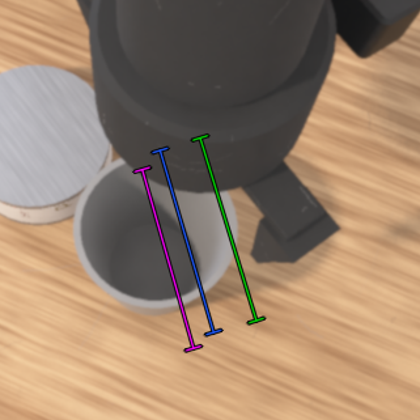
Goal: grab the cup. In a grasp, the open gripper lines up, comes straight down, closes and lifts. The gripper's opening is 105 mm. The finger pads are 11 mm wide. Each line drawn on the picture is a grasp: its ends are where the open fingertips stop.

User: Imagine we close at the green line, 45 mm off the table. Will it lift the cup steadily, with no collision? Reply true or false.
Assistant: false
